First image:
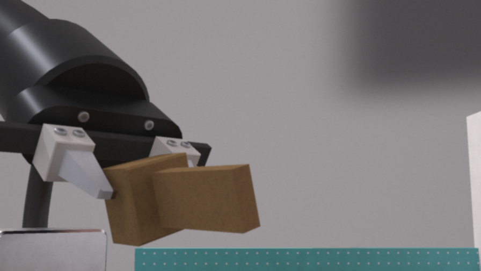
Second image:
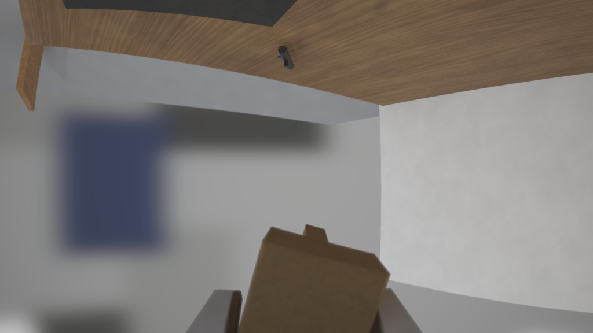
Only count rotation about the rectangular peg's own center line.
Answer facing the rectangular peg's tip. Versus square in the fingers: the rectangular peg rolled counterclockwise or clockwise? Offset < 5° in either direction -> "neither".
Counterclockwise
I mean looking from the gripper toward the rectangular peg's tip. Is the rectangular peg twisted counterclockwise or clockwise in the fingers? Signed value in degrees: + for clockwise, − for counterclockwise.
16
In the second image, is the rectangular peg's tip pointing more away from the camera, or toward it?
Away
